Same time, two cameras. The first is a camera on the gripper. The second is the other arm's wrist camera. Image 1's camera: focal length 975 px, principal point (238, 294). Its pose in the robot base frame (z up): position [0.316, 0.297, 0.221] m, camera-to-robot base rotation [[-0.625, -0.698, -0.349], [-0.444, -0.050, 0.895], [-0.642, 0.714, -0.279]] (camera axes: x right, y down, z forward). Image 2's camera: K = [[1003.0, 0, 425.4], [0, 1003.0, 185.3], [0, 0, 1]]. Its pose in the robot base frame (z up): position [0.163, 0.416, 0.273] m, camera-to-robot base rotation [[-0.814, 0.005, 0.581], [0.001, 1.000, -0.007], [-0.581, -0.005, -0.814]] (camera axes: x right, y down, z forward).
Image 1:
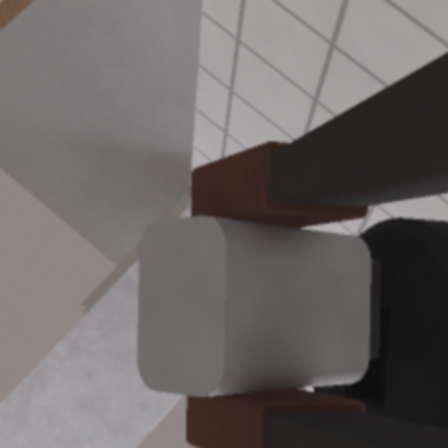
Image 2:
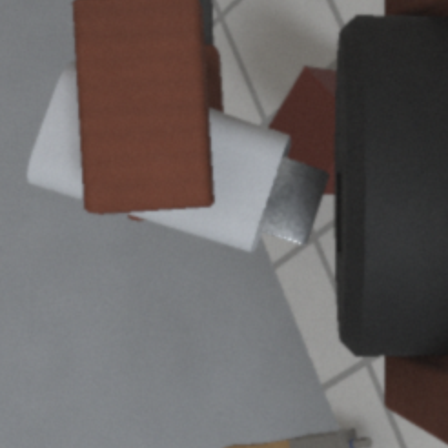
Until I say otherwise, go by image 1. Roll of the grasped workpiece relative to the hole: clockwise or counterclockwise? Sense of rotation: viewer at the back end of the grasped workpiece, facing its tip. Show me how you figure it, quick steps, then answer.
Across its tip, its midline runs from (353, 354) to (355, 263)
Matched to the hole, that would run from (351, 354) to (357, 263)
So it's rolled about 4° counterclockwise
Answer: counterclockwise
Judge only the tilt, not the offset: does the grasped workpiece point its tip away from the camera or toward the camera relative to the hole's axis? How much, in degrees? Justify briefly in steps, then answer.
If it were straight, the grasped workpiece would be seen about 57° from end-on
It's seen about 38° from end-on
Its back end leans 57 - 38 = 19° toward the camera, so its tip points away from the camera
Answer: away, 19 deg
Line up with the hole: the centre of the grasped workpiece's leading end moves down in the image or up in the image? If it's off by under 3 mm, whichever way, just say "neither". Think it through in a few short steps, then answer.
Tip at (354, 309), hole at (366, 354)
Gap along the axis ≈ 2.7 mm
Pushed straight in, it lands at (369, 309)
Its miss has a component of 45.3 px up in the image
Scale that way ≈ 6.69 px/mm
Offset = 45.3 / 6.69 = 6.8 mm
Answer: down
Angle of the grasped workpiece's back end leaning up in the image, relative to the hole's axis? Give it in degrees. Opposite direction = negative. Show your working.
Tip at (354, 309)
30 mm back along its center line: (205, 306)
If it were straight, that would be at (165, 303)
The difference has a component of 3.3 px down in the image
At about 7.67 px/mm, that's 3.3 / 7.67 = 0.4 mm
Its back end leans asin(0.4 / 30) = 1° that way, so its tip points up in the image
Answer: -1
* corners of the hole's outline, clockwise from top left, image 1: (349, 302), (390, 306), (384, 410), (344, 399)
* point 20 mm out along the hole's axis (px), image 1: (247, 354)
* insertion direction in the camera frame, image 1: [0.89, 0.03, 0.45]
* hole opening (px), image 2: (339, 213)
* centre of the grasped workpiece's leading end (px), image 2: (317, 211)
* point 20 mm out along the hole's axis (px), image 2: (178, 213)
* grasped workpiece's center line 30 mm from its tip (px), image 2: (98, 139)
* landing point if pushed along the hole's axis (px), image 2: (337, 211)
